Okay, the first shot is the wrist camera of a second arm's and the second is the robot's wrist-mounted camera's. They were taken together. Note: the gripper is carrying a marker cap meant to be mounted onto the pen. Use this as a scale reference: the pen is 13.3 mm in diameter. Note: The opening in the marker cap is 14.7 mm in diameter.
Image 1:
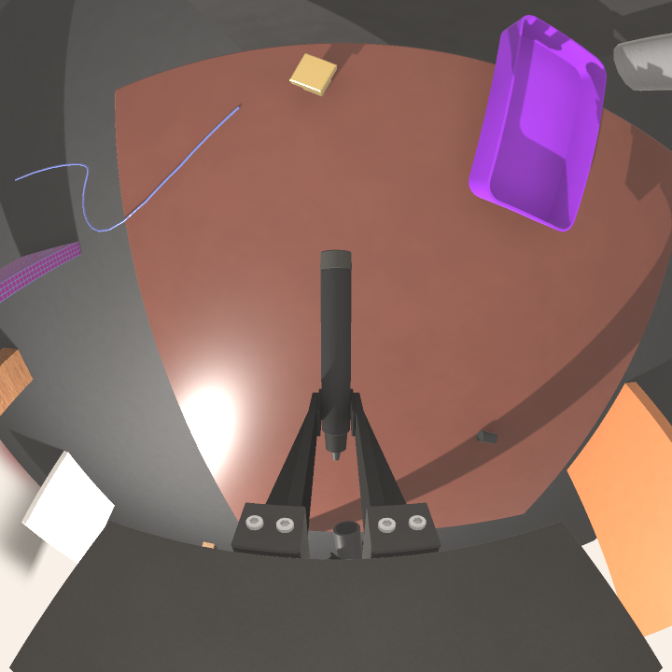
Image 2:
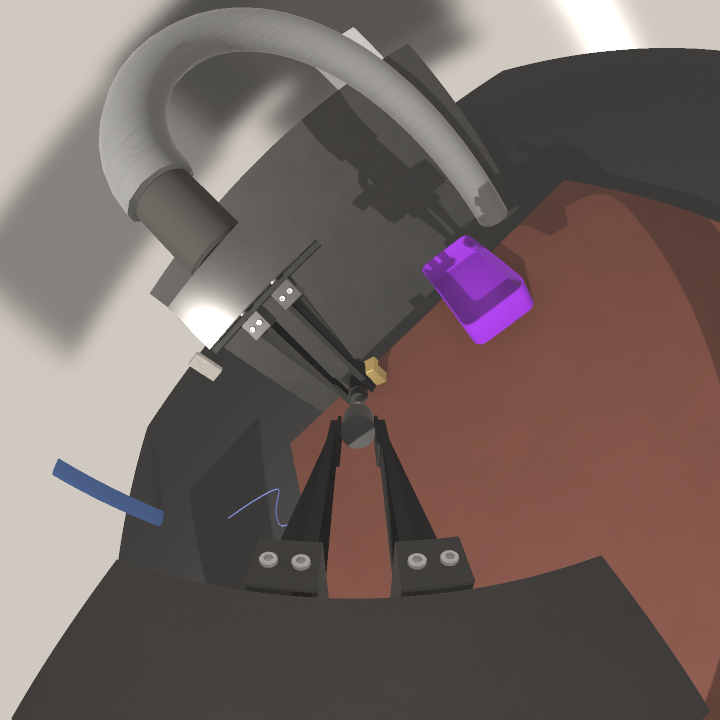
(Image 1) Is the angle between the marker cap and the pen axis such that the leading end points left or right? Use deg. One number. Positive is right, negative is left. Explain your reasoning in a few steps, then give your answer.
Leading end at (346, 527)
20 mm back along its center line: (349, 550)
If it were straight, that would be at (346, 547)
The difference has a component of 3.5 px right
At about 1.49 px/mm, that's 3.5 / 1.49 = 2.3 mm
Its rear end leans asin(2.3 / 20) = 7° that way, so its leading end points left
Final answer: -7

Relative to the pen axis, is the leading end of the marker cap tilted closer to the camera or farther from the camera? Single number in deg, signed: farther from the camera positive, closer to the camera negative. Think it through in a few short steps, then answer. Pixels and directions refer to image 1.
Leading end at (346, 527)
20 mm back along its center line: (349, 550)
If it were straight, that would be at (346, 547)
The difference has a component of 2.8 px closer to the camera
At about 1.01 px/mm, that's 2.8 / 1.01 = 2.8 mm
Its rear end leans asin(2.8 / 20) = 8° that way, so its leading end points farther from the camera
Final answer: 8

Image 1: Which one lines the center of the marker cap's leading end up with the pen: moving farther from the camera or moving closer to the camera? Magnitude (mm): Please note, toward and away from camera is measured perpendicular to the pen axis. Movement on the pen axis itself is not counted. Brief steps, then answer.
Image 1: leading end at (346, 527), pen at (336, 459)
Image 2: leading end at (358, 417), pen at (358, 403)
Let g be the gap along the axis, d the offset away from image 1's camera, and s the offset to the right in image 1
s ≈ 6.9 mm
In image 1 it looks 46.8 mm out along the axis: 0.86 g - 0.5 d + 0.01 s = 46.8
In image 2 it looks 8.4 mm out along the axis: 0.36 g + 0.67 d - 0.65 s = 8.4
Solving: g = 49.9 mm, d = -7.6 mm
Final answer: Farther, 7.6 mm
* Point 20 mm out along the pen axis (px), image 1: (336, 486)
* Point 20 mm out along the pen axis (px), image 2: (358, 414)
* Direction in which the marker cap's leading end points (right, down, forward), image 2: [0.00, -0.05, 1.00]
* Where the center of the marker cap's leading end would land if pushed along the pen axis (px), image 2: (357, 391)
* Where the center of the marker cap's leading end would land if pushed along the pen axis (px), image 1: (347, 465)
